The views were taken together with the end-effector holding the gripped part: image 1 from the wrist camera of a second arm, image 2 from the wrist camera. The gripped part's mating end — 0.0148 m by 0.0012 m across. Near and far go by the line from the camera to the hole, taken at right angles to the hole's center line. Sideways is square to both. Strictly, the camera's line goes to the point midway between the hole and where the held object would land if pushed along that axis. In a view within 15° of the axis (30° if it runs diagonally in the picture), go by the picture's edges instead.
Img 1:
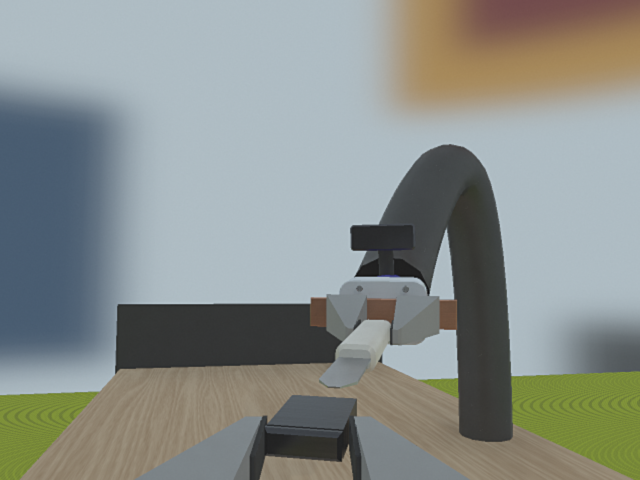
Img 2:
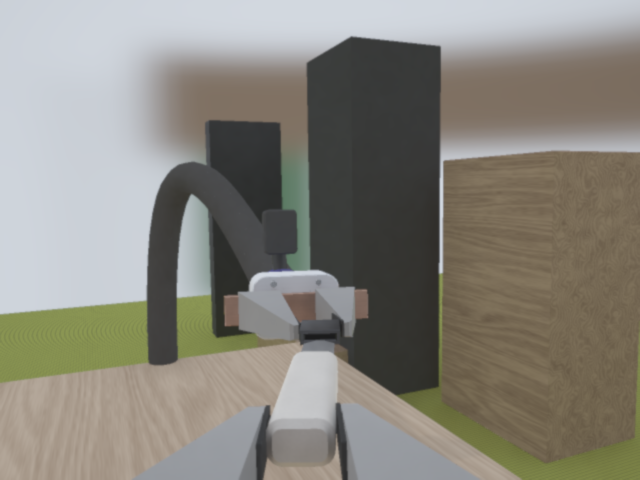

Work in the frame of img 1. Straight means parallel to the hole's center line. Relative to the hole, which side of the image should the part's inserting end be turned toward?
Right

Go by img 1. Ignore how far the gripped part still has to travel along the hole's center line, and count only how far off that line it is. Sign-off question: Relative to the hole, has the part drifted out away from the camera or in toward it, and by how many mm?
In toward the camera, 2 mm

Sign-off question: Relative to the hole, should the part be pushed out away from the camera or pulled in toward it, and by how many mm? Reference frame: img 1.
Out away from the camera, 2 mm

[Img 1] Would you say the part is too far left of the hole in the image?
Yes

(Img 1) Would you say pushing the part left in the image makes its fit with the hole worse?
Yes

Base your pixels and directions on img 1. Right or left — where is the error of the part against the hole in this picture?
Left
